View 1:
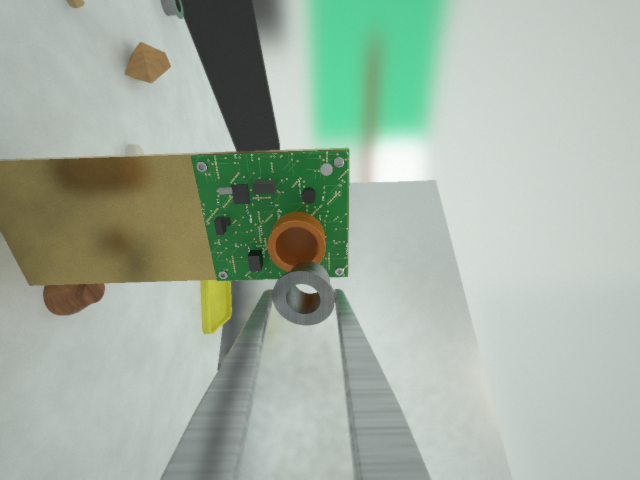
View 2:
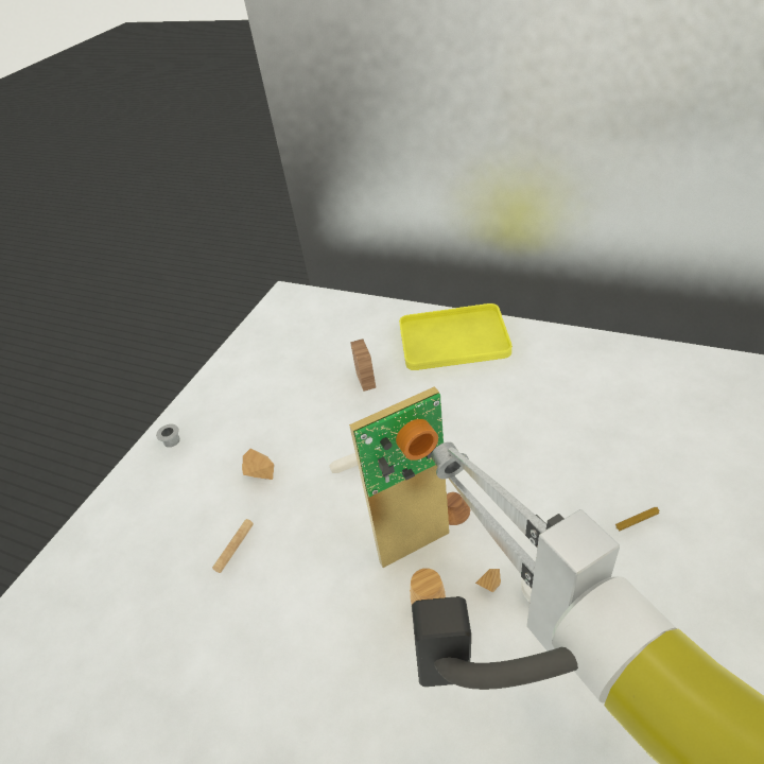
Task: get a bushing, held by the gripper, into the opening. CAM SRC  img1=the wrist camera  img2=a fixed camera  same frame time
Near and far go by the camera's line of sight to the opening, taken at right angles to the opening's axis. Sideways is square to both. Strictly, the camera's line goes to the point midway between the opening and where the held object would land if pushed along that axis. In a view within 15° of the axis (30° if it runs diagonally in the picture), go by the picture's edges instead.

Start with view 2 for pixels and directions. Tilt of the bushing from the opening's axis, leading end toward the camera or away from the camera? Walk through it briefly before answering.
Leading end at (442, 450)
10 mm back along its center line: (448, 460)
If it were straight, that would be at (449, 459)
The difference has a component of 0.7 px away from the camera
At about 0.72 px/mm, that's 0.7 / 0.72 = 1.0 mm
Its rear end leans asin(1.0 / 10) = 6° that way, so its leading end points toward the camera
Final answer: Toward
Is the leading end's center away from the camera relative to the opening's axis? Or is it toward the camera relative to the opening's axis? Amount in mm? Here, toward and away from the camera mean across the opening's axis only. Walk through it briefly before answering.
View 2: leading end at (442, 450), opening at (421, 445)
View 1: leading end at (309, 280), opening at (296, 248)
Let g be the gap along the axis, d the offset away from view 2's camera, and s the offset to the right in view 2
s ≈ 10.5 mm
In view 2 it looks 13.2 mm out along the axis: 0.81 g + 0.59 d - 0.01 s = 13.2
In view 1 it looks 8.4 mm across the axis (right is positive): -0.85 d + 0.53 s = 8.4
Solving: g = 18.9 mm, d = -3.3 mm
Final answer: Toward, 3.3 mm
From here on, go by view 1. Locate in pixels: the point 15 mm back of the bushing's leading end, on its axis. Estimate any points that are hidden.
(303, 296)
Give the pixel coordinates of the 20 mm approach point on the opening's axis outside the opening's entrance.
(293, 266)
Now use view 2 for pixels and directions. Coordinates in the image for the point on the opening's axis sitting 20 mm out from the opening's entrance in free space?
(434, 461)
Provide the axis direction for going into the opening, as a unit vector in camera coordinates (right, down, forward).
[-0.45, -0.57, 0.68]
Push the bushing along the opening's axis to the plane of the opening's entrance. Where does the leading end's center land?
(430, 435)
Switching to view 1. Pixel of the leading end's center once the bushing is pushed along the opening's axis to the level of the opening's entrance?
(309, 261)
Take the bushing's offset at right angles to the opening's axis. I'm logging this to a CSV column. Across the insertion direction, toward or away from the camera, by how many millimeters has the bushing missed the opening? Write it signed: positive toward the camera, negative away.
-7.6
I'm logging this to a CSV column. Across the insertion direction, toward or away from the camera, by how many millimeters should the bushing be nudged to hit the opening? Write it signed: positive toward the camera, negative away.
7.6
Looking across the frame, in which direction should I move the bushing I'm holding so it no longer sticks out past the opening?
To the left.
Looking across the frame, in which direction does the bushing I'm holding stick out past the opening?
To the right.
